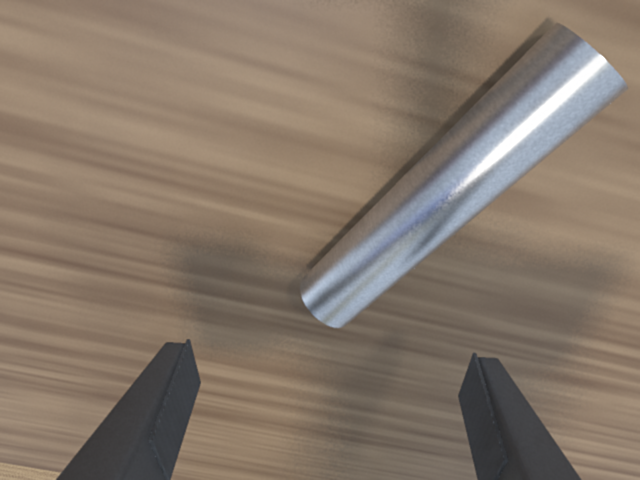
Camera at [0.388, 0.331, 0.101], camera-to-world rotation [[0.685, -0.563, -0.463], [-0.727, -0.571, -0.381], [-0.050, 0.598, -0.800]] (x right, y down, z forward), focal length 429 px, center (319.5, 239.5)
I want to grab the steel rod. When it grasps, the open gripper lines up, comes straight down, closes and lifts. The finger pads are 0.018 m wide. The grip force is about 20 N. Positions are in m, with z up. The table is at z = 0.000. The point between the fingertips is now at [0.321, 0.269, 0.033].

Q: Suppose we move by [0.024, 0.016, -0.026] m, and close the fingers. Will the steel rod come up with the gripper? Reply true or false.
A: true

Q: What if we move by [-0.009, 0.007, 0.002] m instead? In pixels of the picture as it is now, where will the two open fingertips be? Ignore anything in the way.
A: [151, 372] and [419, 386]

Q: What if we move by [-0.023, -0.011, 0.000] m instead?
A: [183, 413] and [418, 426]

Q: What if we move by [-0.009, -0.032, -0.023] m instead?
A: [280, 359] and [485, 369]

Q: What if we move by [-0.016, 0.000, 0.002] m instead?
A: [160, 394] and [413, 407]
